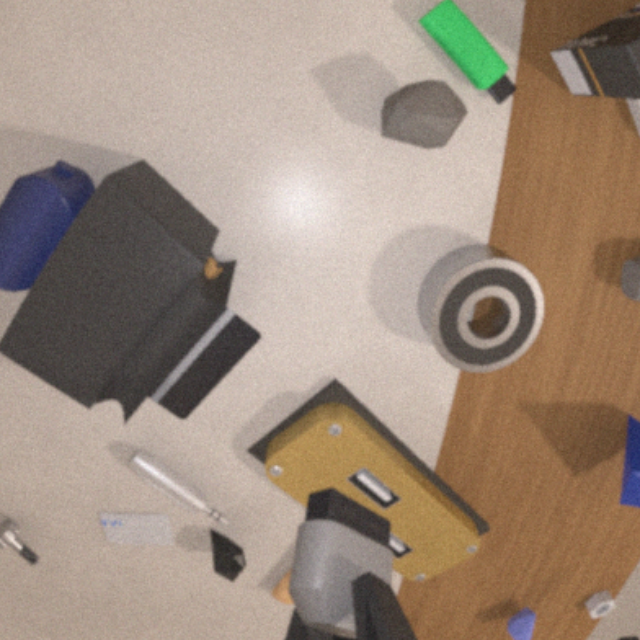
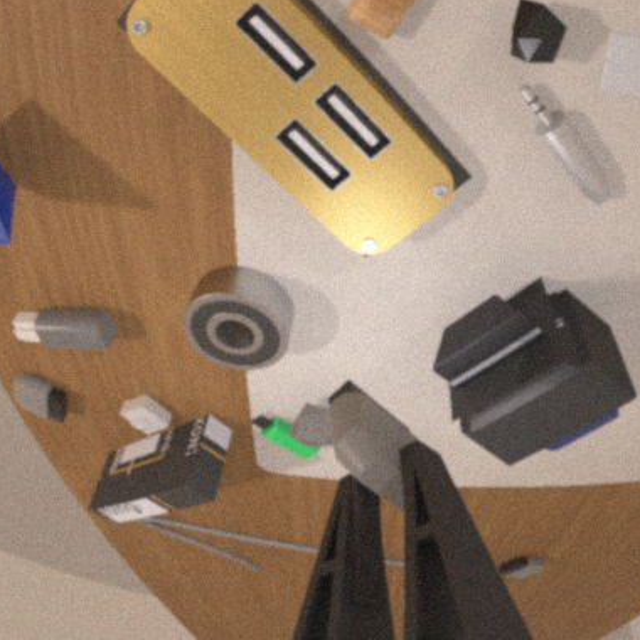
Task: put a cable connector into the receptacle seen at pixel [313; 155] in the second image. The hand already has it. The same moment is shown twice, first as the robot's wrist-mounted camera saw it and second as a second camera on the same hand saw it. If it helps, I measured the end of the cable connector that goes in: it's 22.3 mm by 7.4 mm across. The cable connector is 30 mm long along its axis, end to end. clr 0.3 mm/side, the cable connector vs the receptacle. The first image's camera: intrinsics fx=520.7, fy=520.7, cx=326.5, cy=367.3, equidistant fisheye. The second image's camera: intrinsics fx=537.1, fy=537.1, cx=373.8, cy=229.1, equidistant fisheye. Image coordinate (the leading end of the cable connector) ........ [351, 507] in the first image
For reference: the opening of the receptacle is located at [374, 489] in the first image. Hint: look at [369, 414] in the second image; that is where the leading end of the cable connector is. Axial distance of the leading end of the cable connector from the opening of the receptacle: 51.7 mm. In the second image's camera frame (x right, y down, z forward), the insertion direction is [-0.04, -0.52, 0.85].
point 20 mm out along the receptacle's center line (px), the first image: [380, 530]
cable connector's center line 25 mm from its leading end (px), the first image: [340, 610]
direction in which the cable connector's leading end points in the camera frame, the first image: [0.12, -0.77, 0.62]
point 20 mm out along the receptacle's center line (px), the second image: [308, 188]
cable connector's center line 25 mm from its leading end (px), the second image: [391, 474]
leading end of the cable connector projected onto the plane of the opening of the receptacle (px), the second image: [364, 287]
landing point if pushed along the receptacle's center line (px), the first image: [339, 387]
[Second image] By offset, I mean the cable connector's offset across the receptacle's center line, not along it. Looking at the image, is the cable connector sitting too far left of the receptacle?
No
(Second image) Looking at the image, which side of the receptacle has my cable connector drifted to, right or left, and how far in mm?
Right, 16.4 mm
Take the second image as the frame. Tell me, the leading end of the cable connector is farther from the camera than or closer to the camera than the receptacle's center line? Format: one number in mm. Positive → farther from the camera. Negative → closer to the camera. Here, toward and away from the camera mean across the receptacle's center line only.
44.9
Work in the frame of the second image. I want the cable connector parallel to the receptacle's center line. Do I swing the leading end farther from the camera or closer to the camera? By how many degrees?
closer, 20 degrees
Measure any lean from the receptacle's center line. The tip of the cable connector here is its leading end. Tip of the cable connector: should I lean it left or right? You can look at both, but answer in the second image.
Right.
